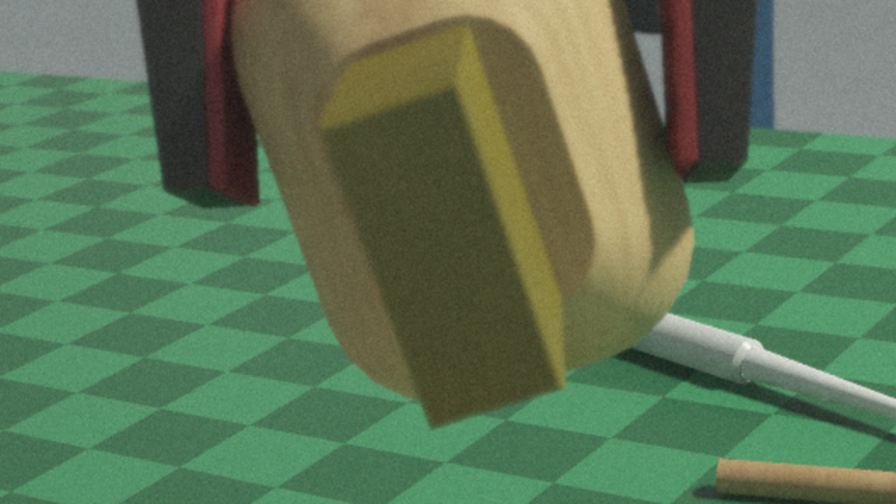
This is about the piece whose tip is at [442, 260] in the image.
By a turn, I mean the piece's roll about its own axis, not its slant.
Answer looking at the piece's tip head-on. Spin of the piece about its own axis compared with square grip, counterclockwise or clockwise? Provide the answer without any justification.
Counterclockwise

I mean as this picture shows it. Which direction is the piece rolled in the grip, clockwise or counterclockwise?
Counterclockwise
